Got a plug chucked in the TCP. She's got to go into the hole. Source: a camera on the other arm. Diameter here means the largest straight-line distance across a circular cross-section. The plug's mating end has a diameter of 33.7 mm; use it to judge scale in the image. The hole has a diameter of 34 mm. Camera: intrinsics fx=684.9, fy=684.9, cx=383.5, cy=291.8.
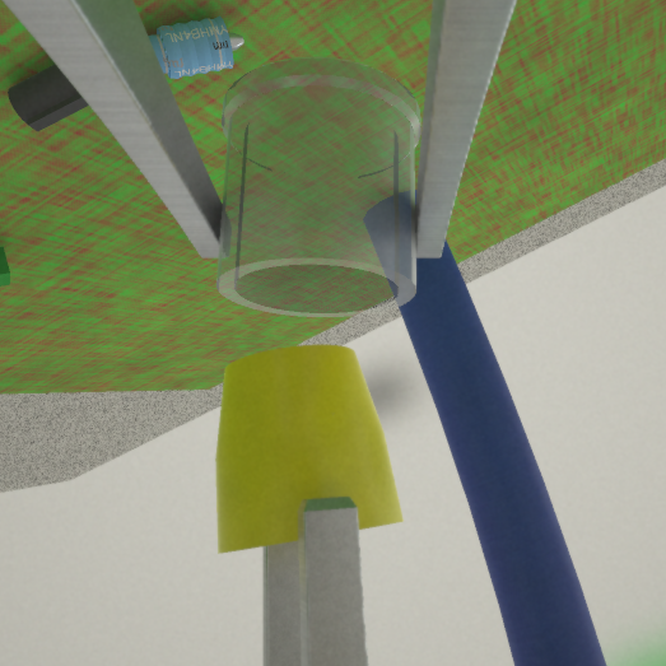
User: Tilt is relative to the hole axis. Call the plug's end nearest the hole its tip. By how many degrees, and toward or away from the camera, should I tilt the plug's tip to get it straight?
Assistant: 2.2 degrees, toward the camera.
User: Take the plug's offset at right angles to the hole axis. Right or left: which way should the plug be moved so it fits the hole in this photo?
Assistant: right
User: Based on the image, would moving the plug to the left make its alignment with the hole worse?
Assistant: Yes
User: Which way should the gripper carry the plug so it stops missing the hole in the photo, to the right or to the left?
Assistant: It should carry it to the right.
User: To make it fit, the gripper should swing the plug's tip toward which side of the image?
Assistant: Right
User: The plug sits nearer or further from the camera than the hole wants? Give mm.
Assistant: Further, 5.6 mm.
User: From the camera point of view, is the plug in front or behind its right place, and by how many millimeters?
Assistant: Behind, 5.6 mm
